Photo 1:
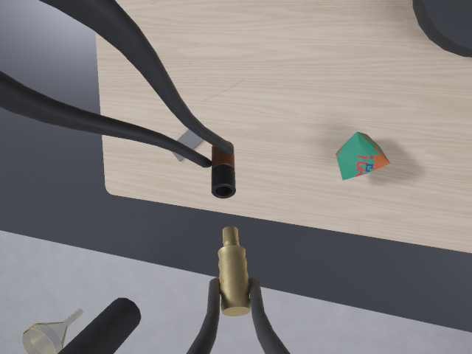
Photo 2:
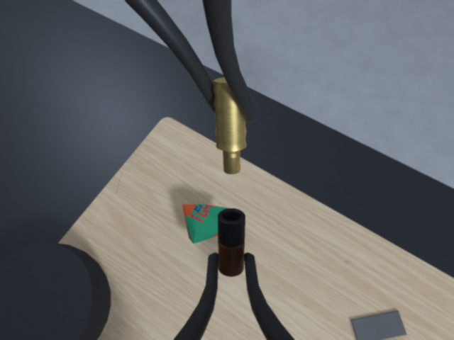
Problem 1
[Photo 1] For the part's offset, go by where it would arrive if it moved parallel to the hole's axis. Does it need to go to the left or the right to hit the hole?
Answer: left
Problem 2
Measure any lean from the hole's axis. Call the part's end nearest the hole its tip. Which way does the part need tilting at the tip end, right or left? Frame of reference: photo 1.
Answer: Right
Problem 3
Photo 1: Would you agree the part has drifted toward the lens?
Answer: No
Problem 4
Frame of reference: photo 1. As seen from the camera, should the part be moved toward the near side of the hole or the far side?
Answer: near
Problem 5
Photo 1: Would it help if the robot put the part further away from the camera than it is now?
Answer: No
